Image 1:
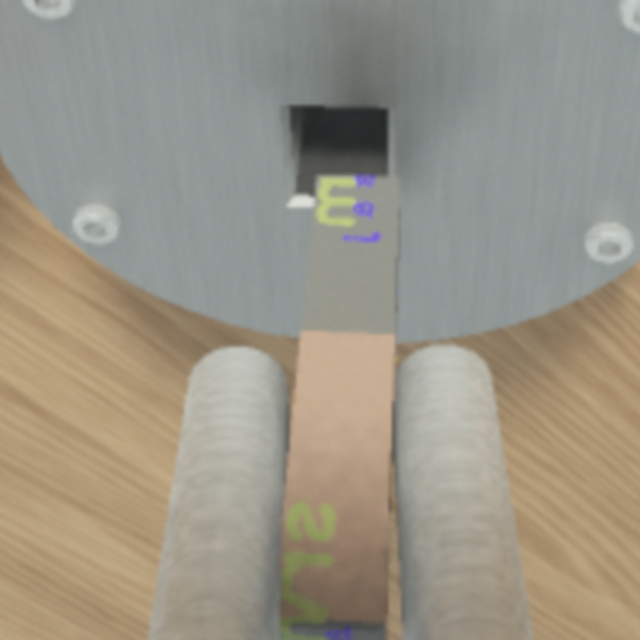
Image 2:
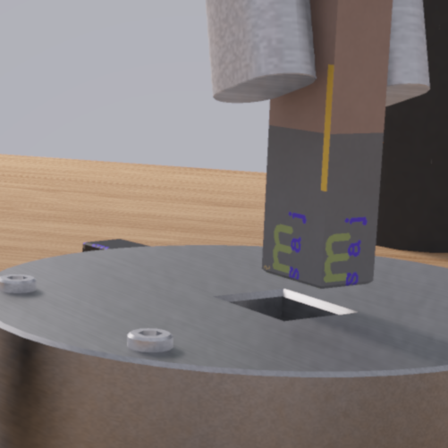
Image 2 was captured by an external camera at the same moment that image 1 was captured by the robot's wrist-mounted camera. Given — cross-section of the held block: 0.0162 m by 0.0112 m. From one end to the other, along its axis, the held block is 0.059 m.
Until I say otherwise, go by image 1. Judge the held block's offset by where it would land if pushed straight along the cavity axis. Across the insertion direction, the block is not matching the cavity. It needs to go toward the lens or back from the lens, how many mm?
Toward the lens, 4.6 mm.
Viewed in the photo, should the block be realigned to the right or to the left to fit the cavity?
Left
